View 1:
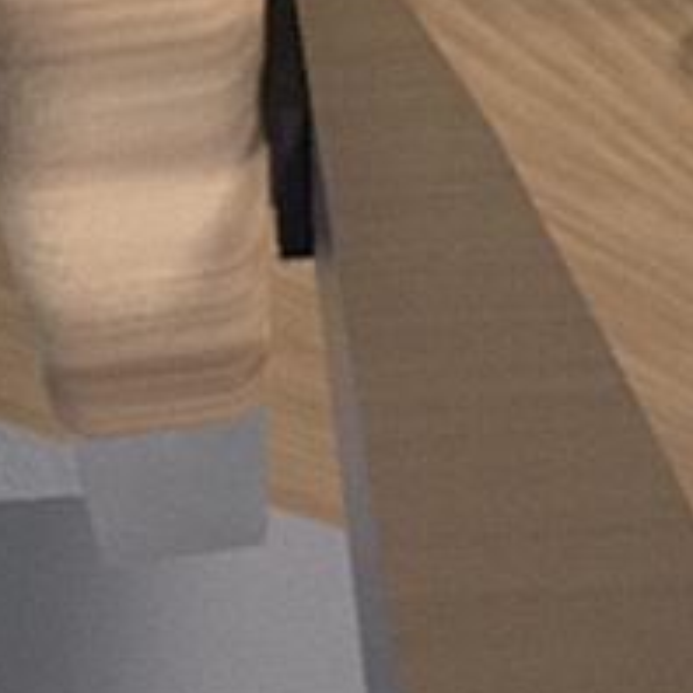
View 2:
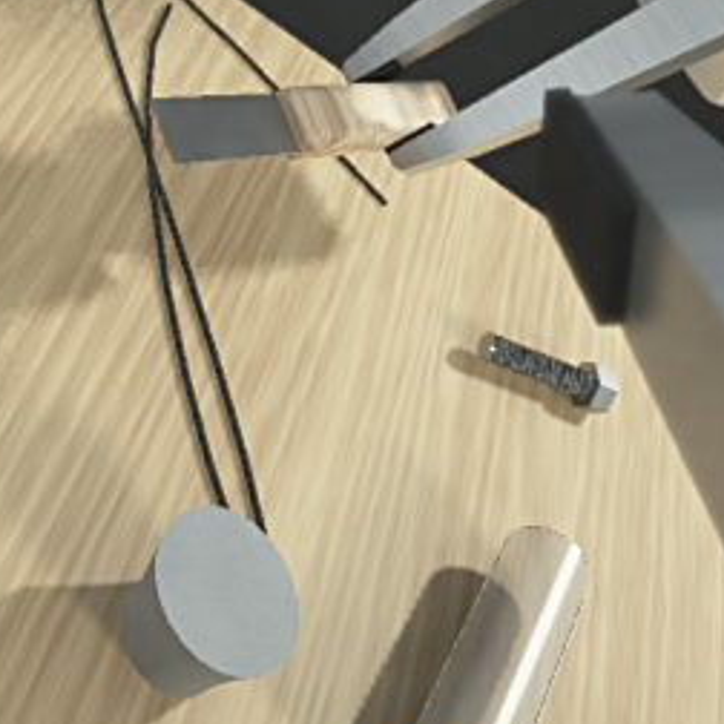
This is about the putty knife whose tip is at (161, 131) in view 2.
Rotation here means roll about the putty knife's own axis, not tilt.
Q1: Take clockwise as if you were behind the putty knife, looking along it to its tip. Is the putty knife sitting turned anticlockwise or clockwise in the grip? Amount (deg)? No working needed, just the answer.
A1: anticlockwise, 5°
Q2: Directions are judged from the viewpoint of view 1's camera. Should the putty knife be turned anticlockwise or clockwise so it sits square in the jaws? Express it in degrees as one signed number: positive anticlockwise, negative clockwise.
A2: -5
